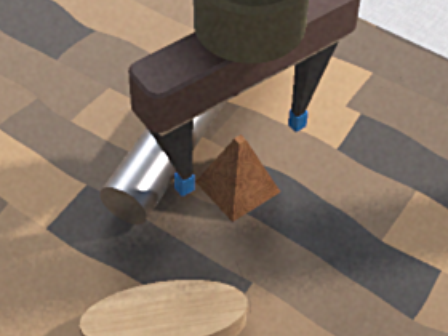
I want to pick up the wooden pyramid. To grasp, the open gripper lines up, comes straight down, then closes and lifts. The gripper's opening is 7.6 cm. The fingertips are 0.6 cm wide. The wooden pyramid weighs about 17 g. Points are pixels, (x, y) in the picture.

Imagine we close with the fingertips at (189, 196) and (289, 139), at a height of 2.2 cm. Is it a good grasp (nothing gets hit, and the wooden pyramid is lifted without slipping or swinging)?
Yes.
